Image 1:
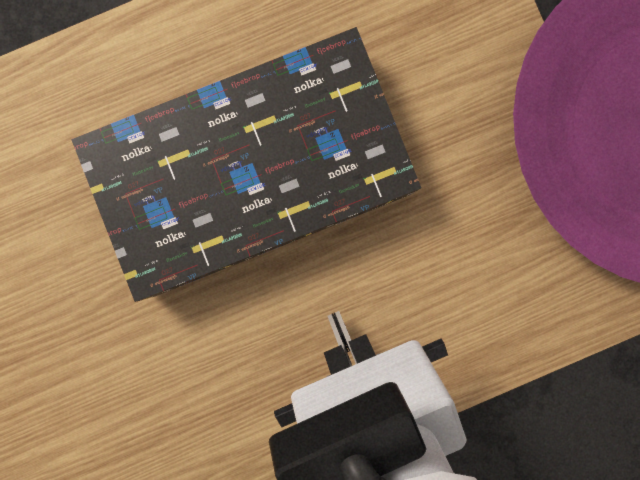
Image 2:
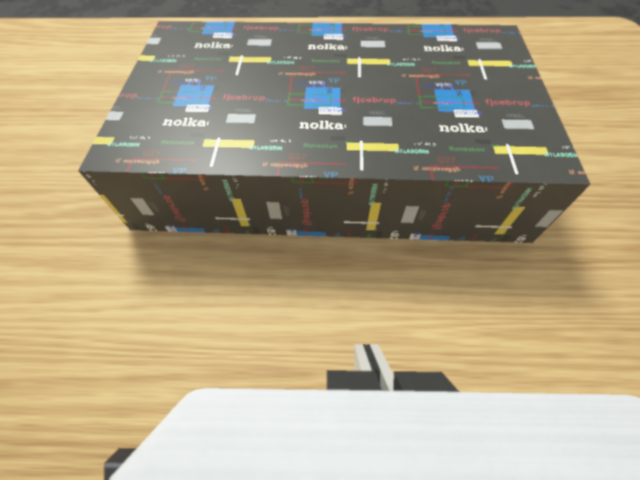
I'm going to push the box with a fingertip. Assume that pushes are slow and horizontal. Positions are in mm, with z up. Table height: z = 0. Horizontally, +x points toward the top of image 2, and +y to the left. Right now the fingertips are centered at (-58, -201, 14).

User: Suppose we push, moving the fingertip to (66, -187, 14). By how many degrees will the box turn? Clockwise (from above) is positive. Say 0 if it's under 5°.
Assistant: 0
